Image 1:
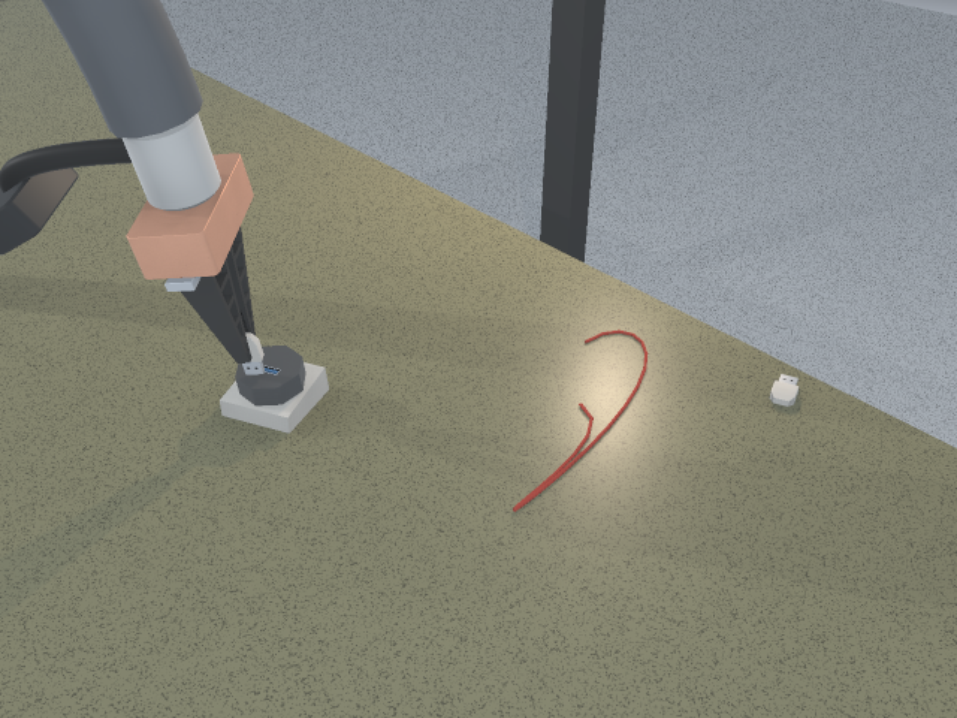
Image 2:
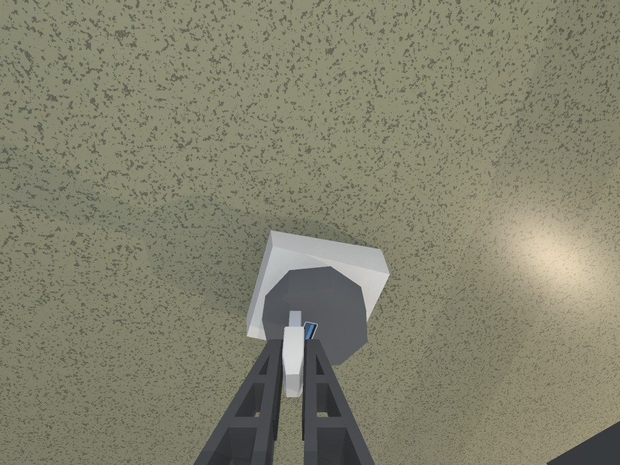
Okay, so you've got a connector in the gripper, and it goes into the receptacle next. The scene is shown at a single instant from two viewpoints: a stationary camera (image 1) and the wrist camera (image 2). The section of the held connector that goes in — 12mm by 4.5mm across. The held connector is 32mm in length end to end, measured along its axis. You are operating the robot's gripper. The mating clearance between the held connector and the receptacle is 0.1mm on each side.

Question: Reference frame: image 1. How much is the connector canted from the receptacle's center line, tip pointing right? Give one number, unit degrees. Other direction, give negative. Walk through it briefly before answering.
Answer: Tip at [255, 372]
10 mm back along its center line: [251, 361]
If it were straight, that would be at [252, 360]
The difference has a component of 0.9 px left
At about 1.58 px/mm, that's 0.9 / 1.58 = 0.6 mm
Its rear end leans asin(0.6 / 10) = 3° that way, so its tip points right
Final answer: 3
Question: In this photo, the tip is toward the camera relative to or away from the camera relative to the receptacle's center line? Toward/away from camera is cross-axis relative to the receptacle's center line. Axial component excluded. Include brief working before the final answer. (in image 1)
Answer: Image 1: tip at [255, 372], receptacle at [269, 370]
Image 2: tip at [295, 322], receptacle at [307, 334]
Let g be the gap along the axis, d the offset away from image 1's camera, and s the offset to the right in image 1
s ≈ -9.4 mm
In image 1 it looks 0.8 mm out along the axis: 0.76 g + 0.64 d + 0.01 s = 0.8
In image 2 it looks -4.6 mm across the axis (right is positive): 0.92 d + 0.39 s = -4.6
Solving: g = 2.0 mm, d = -1.0 mm
Final answer: Toward
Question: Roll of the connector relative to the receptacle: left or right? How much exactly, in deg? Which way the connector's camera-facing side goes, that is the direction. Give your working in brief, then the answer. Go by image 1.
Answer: Across its tip, its midline runs from [246, 372] to [264, 372]
Matched to the receptacle, that would run from [247, 370] to [263, 373]
So it's rolled about 17° right
Final answer: 17° right
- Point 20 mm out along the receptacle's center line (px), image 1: [264, 347]
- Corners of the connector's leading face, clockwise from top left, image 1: [247, 370], [265, 369], [263, 374], [245, 374]
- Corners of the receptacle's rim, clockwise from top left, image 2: [306, 322], [317, 324], [308, 345], [298, 343]
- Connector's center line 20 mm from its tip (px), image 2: [294, 359]
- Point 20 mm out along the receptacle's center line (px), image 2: [307, 372]
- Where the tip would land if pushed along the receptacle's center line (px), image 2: [295, 319]
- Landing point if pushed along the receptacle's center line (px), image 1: [256, 374]
